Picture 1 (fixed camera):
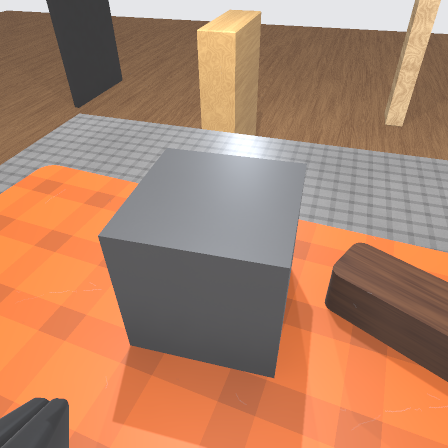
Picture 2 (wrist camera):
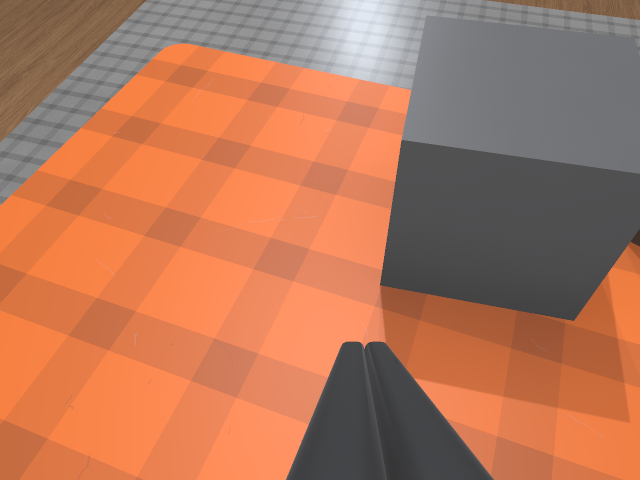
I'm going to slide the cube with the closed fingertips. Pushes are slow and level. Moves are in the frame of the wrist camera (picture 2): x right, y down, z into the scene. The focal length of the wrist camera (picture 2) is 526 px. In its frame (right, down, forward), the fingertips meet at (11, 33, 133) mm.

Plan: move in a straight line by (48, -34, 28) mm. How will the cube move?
It slides, and turns counterclockwise by about 15° (seen from above).

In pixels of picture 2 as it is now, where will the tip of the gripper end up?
(512, 236)

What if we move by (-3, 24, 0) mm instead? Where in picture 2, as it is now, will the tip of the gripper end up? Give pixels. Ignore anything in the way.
(352, 466)

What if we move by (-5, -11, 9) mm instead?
(343, 322)
